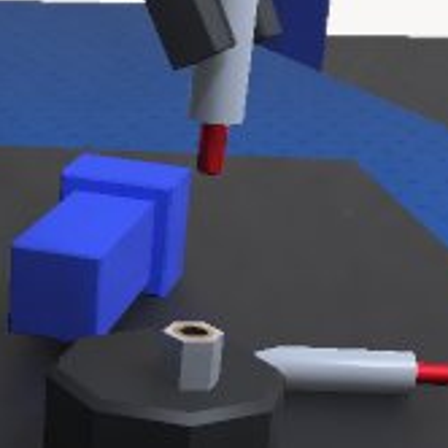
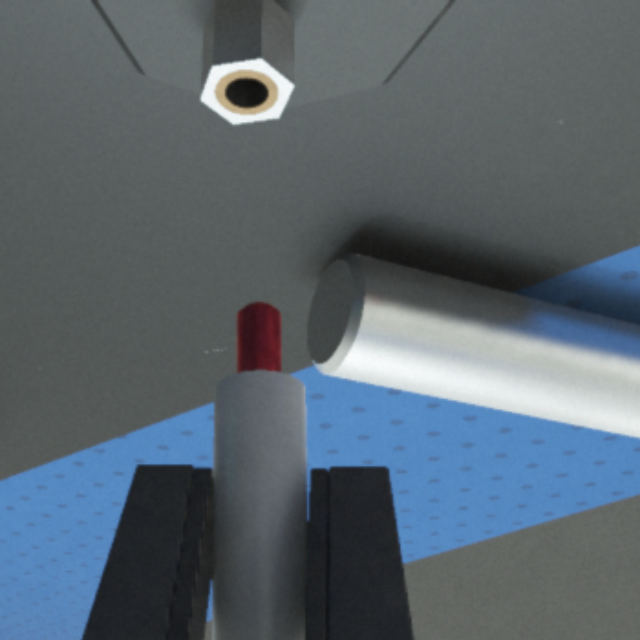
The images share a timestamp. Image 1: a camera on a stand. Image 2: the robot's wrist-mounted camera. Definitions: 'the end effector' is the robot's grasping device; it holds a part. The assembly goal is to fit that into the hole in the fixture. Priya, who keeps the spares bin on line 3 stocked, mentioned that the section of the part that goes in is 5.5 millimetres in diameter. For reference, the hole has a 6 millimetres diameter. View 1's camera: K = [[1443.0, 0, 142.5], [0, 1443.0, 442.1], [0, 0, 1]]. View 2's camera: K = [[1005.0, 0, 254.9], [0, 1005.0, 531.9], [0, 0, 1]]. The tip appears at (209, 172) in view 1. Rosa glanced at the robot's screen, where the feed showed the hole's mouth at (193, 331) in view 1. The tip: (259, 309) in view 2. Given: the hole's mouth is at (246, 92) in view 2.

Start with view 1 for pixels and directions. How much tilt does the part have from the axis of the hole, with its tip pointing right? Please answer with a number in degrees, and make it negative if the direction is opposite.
-1
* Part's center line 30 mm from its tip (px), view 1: (226, 20)
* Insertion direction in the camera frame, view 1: [-0.08, 0.91, 0.42]
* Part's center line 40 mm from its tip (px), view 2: (261, 625)
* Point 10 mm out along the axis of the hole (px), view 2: (245, 155)
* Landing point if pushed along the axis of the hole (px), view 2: (262, 86)
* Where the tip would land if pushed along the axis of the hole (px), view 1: (194, 327)
